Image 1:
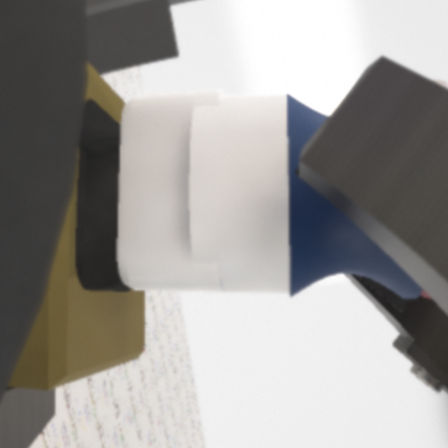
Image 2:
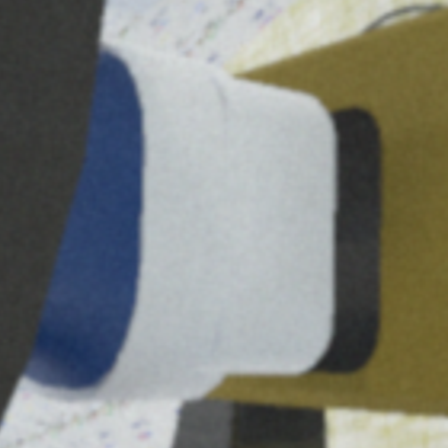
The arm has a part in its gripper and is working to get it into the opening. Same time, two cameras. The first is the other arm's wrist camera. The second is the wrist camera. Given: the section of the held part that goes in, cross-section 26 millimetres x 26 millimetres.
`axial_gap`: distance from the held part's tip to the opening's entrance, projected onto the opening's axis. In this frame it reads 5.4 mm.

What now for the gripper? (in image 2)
It's lined up and straight, so guide it straight in.
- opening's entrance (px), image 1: [111, 202]
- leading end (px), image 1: [145, 201]
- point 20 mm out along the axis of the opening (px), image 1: [245, 199]
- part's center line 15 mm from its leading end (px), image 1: [248, 199]
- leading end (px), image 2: [250, 240]
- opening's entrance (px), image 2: [291, 244]
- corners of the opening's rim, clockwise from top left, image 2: [220, 139], [382, 98], [379, 375], [215, 368]
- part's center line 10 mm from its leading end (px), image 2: [166, 231]
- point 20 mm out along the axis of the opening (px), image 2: [124, 227]
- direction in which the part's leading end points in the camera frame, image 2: [0.78, 0.03, 0.62]
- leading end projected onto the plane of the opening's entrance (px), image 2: [291, 244]
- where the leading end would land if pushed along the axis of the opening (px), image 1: [111, 202]

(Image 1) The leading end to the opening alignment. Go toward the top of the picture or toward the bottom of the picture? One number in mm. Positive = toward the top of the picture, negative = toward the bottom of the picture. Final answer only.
0
